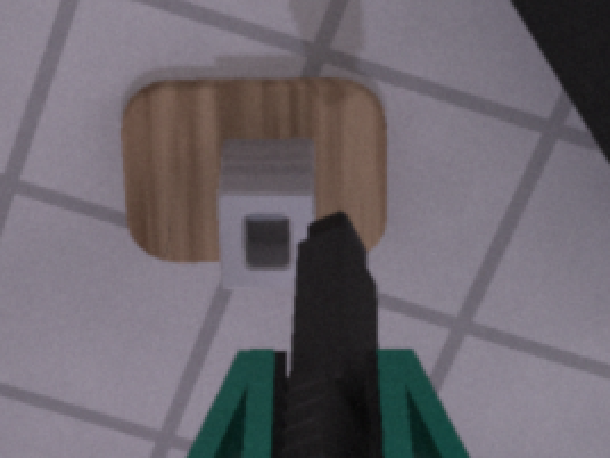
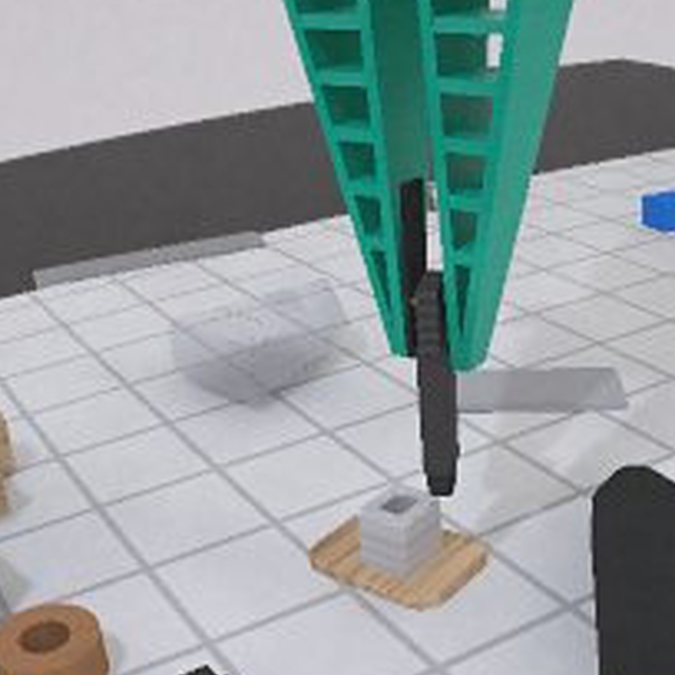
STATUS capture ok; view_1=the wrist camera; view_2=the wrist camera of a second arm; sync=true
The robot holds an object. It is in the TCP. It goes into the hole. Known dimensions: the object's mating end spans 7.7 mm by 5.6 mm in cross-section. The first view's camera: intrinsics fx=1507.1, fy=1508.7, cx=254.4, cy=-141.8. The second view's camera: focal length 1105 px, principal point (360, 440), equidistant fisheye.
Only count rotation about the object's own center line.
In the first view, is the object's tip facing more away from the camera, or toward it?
away
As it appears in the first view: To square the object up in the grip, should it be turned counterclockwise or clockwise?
clockwise
